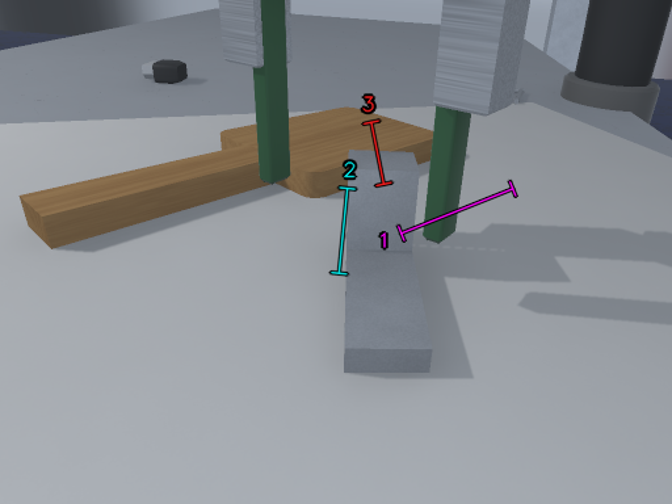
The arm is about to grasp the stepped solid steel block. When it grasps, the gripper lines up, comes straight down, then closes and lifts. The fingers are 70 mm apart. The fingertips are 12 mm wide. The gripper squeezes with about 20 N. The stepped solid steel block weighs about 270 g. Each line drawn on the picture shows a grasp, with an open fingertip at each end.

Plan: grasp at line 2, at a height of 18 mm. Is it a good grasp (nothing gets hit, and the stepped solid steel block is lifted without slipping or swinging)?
Yes.
